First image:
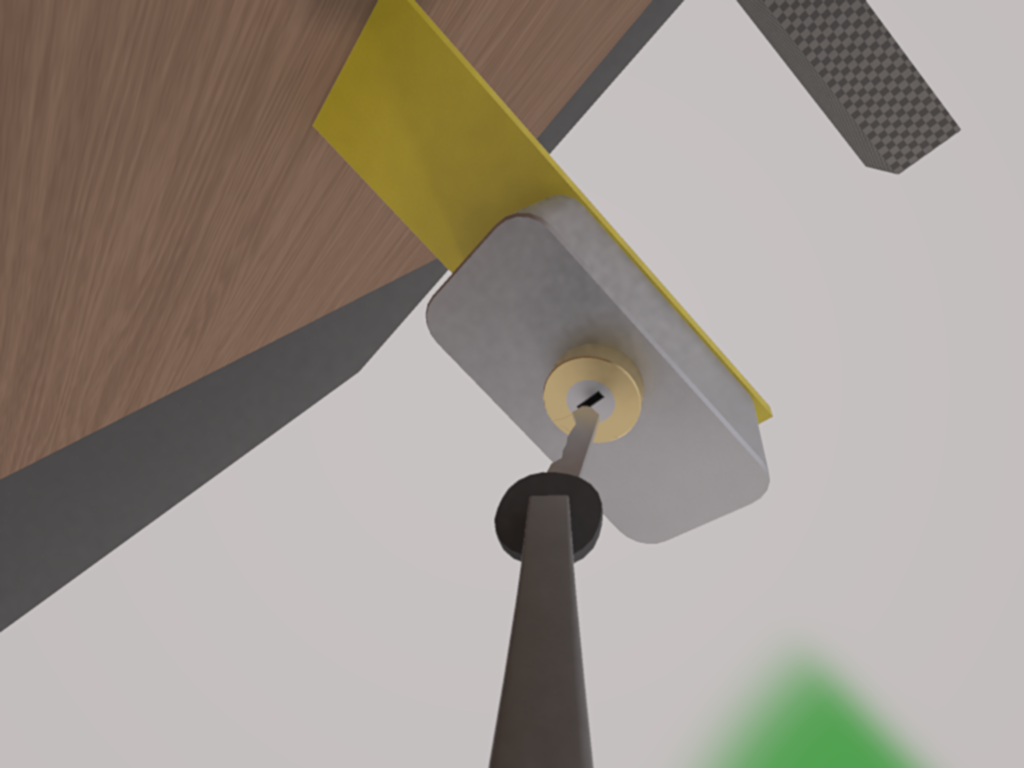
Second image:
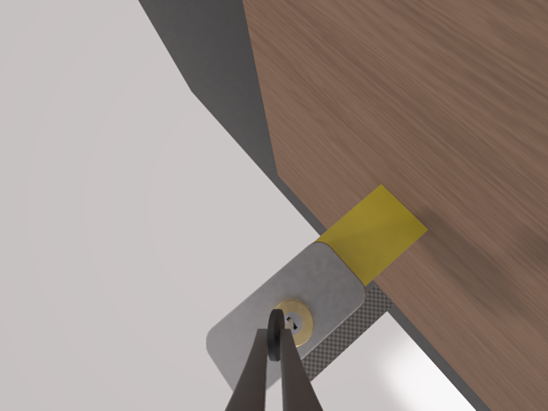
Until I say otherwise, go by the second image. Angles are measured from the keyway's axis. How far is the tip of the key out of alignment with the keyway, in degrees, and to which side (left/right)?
11 degrees, right
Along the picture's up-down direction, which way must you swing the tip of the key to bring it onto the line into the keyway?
Upward
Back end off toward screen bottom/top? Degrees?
Toward screen top, 3°
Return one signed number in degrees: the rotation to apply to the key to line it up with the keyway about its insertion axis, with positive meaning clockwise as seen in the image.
-40
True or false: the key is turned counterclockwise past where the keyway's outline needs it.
False
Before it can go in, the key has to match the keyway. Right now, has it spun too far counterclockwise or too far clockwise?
clockwise
